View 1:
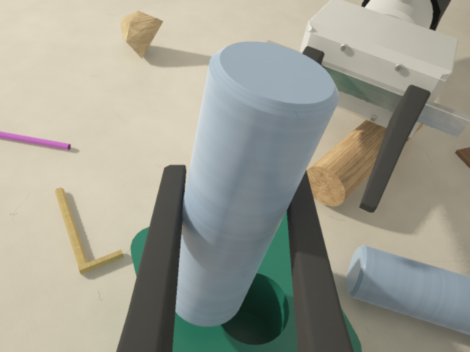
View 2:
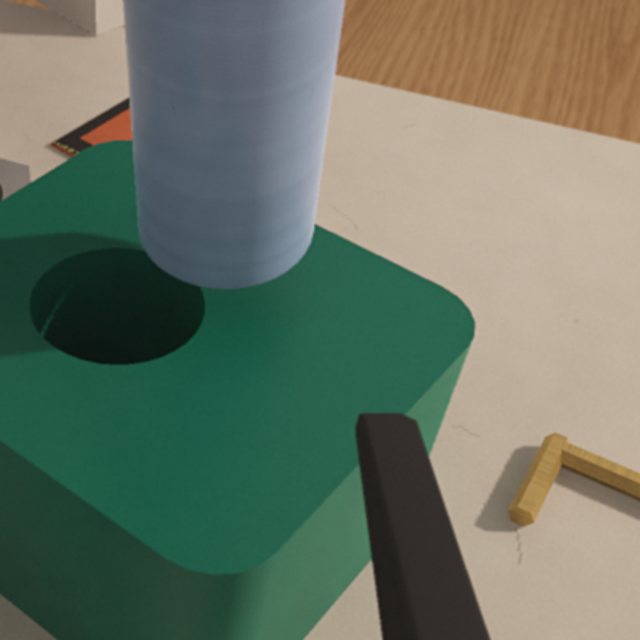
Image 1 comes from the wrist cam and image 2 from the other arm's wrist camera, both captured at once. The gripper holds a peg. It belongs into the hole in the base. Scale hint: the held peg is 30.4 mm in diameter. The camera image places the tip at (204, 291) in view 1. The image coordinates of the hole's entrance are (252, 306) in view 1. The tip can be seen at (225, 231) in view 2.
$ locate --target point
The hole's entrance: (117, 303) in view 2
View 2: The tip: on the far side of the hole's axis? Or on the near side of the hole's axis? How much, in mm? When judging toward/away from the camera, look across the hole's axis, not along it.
9.5 mm to the far side
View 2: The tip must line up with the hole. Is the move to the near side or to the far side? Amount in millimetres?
9.5 mm to the near side
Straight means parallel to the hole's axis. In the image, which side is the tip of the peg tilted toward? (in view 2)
Right
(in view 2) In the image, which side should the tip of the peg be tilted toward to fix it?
Left
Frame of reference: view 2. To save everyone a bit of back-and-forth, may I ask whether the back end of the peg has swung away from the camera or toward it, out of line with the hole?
Toward
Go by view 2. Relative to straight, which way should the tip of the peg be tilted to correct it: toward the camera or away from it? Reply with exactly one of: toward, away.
toward
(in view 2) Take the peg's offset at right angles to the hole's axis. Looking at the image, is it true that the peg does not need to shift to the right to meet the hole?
Yes
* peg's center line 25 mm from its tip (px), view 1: (216, 256)
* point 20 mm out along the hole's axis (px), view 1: (259, 285)
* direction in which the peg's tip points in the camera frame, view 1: [-0.22, 0.71, 0.67]
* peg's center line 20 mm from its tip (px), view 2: (228, 140)
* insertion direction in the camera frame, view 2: [-0.02, 0.65, 0.76]
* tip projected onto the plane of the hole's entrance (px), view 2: (220, 273)
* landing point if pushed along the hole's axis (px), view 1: (204, 301)
